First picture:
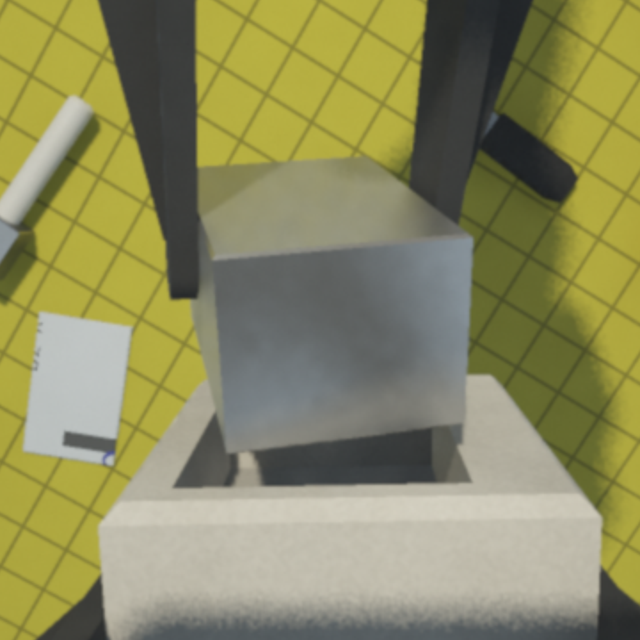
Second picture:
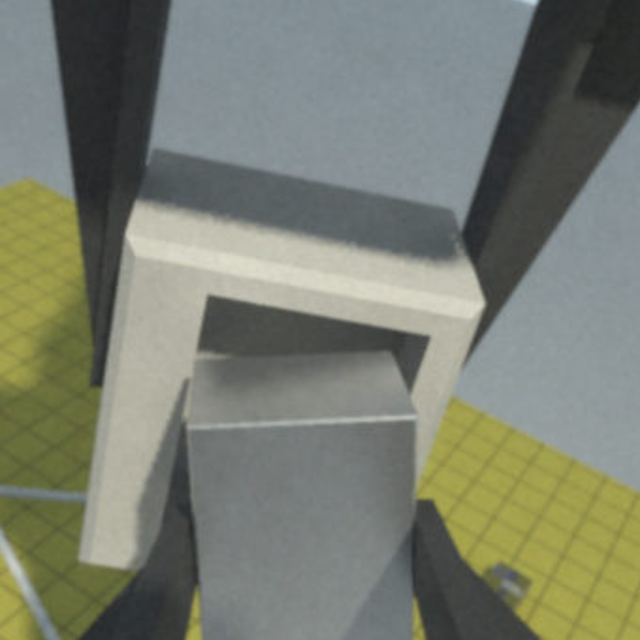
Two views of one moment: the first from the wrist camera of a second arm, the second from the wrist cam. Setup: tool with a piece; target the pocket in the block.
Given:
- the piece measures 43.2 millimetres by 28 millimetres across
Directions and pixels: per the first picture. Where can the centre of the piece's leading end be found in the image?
(310, 364)
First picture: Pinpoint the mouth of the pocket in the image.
(326, 427)
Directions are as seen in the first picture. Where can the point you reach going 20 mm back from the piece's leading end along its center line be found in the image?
(305, 220)
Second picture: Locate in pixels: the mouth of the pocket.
(285, 444)
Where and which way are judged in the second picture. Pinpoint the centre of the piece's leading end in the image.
(296, 488)
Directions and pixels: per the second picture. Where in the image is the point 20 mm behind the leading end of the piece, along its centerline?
(305, 562)
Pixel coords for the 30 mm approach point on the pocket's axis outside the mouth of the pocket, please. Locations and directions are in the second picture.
(285, 588)
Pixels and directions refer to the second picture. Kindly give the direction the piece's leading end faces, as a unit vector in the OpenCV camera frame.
[-0.06, -0.34, 0.94]
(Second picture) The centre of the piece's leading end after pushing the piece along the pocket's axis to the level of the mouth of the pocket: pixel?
(296, 453)
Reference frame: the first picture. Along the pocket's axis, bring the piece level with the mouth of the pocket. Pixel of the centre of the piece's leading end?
(311, 425)
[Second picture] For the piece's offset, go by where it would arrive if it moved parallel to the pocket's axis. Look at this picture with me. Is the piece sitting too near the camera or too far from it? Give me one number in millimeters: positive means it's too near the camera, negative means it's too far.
-1.7 mm
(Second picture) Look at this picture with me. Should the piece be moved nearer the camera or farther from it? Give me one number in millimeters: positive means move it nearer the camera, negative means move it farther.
+1.7 mm
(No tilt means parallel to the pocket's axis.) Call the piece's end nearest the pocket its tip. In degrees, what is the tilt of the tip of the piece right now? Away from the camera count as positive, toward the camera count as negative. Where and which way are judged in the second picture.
+12.7°
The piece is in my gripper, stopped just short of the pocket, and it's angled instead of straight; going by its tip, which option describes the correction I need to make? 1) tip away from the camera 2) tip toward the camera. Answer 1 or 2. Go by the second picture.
2
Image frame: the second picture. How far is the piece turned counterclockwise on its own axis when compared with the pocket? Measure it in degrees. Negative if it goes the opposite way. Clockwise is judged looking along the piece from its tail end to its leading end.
13.6
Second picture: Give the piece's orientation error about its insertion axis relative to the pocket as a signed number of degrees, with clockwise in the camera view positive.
-13.6°
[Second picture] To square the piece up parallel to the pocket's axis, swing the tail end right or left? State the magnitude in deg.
Left, 2.7°
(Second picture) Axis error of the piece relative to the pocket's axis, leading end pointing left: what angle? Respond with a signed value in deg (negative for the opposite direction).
2.7
